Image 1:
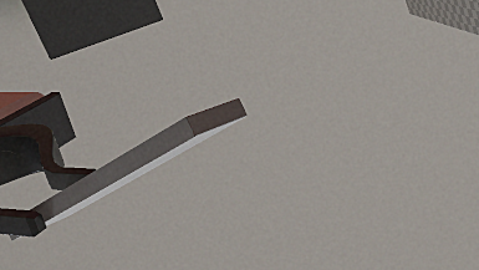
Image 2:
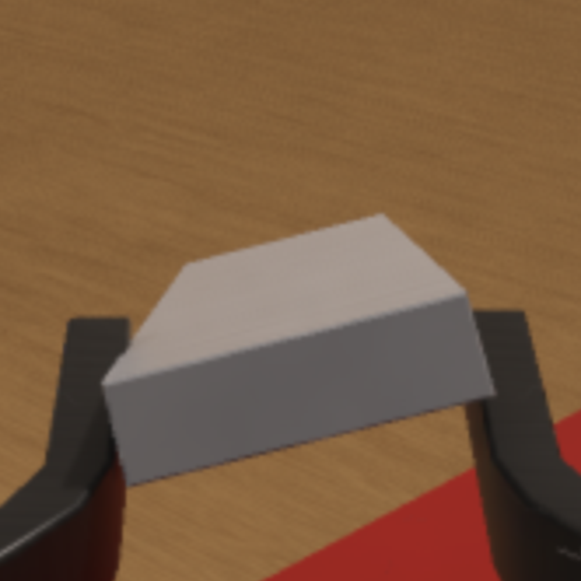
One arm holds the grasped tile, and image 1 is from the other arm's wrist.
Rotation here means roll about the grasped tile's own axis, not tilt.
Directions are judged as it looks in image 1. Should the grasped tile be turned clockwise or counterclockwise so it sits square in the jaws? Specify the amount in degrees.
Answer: 13° counterclockwise
